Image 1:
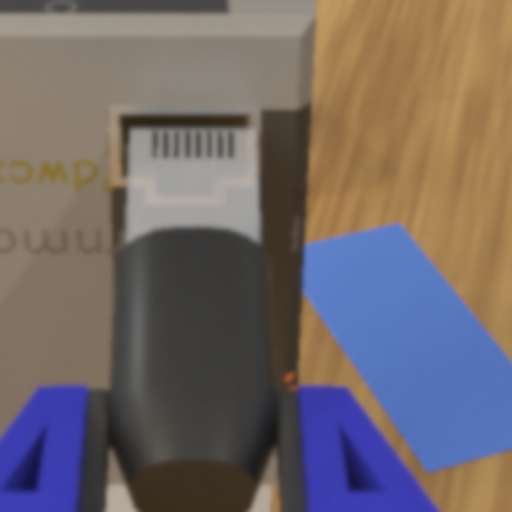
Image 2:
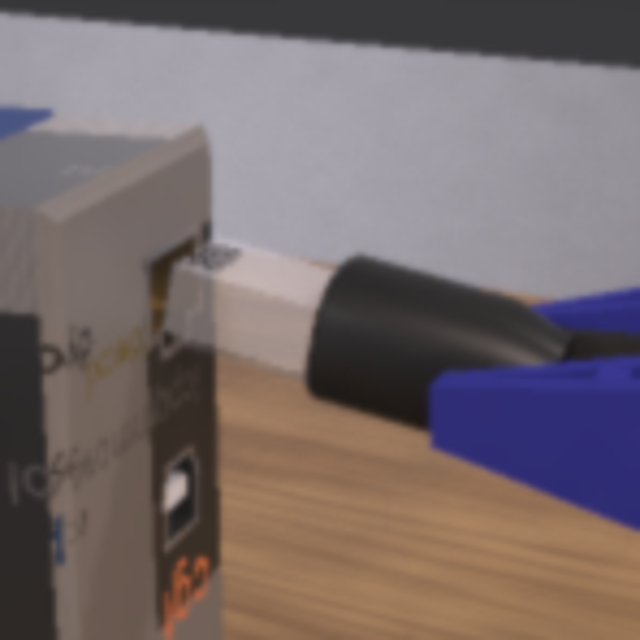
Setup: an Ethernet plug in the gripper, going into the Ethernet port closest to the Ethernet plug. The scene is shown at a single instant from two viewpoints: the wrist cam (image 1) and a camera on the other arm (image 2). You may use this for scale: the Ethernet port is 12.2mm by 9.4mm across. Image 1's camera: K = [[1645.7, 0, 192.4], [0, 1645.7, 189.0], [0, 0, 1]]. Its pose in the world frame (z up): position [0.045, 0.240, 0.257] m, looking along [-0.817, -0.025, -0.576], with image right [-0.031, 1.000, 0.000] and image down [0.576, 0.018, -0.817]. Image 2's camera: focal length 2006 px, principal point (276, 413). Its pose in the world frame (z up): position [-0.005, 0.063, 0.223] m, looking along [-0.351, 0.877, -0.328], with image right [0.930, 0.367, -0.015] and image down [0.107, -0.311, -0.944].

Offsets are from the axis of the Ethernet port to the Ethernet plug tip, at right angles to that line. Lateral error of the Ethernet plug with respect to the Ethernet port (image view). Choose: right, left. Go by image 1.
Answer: Right
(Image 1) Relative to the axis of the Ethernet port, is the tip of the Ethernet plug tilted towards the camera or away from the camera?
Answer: Towards
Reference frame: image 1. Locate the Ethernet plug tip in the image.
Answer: (193, 152)
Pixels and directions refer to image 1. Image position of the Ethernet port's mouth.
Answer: (184, 146)
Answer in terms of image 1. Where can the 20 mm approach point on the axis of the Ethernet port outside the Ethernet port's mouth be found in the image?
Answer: (183, 277)
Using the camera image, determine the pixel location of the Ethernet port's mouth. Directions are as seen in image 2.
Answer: (174, 284)
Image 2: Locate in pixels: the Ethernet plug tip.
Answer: (188, 282)
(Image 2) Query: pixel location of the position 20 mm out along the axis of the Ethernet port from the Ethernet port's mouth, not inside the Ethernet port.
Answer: (369, 300)
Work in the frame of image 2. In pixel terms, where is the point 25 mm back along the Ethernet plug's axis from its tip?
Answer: (429, 353)
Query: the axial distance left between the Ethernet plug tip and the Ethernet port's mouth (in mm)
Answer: 1.2 mm
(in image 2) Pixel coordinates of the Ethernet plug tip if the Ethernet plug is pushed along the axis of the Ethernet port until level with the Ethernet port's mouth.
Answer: (177, 281)
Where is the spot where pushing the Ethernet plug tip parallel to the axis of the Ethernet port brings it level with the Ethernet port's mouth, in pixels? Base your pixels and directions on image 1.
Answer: (193, 145)
